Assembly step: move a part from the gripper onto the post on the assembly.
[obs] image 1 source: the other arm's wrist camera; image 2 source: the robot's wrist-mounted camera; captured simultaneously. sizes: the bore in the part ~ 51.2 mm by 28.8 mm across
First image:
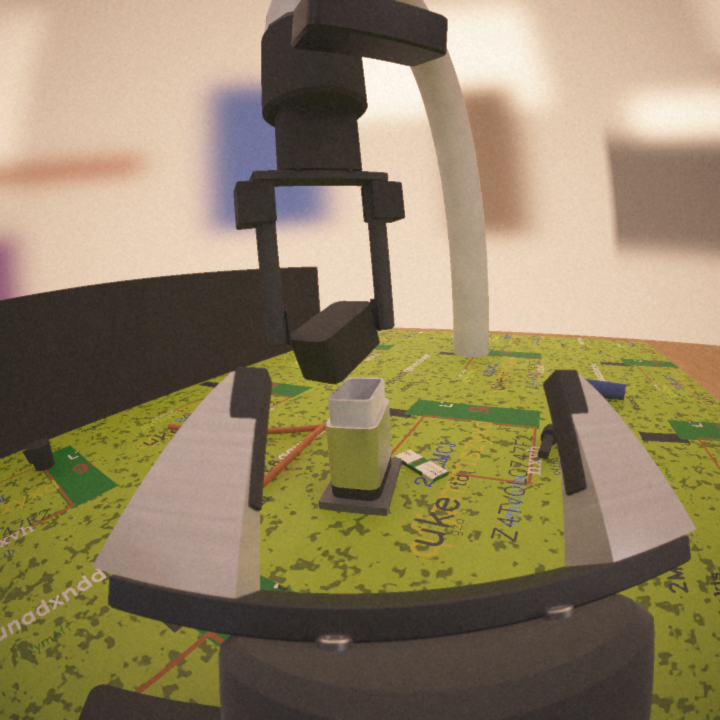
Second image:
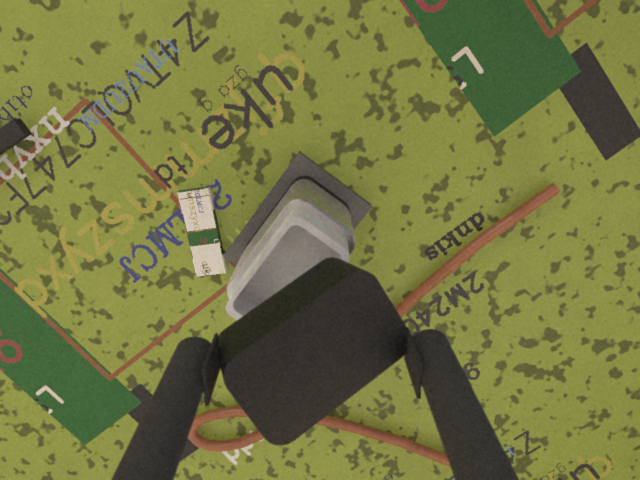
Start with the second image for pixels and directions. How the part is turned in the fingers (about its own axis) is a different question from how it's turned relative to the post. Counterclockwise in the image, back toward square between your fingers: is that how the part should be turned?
No
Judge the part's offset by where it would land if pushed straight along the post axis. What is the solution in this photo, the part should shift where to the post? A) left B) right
A
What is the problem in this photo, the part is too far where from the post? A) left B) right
B
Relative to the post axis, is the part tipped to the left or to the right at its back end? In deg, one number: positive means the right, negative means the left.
15
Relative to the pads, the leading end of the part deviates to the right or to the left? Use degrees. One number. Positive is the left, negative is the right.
15
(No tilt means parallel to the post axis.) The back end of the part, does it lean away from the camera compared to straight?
No
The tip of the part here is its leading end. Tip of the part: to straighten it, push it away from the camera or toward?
Toward
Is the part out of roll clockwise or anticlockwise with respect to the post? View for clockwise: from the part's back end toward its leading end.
Clockwise
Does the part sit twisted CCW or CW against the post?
It sits twisted 22° CW.
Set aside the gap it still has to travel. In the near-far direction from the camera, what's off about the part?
It's too far from the camera.
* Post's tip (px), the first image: [358, 388]
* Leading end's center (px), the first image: [342, 358]
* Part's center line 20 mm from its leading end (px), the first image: [334, 333]
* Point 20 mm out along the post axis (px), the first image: [356, 359]
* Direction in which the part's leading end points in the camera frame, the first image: [0.24, 0.84, 0.49]
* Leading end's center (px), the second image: [298, 330]
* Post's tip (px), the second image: [286, 283]
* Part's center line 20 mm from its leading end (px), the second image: [313, 347]
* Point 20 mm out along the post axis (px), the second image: [282, 304]
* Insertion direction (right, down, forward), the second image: [0.01, -0.30, 0.95]
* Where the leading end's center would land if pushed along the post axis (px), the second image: [301, 308]
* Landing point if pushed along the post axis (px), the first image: [344, 385]
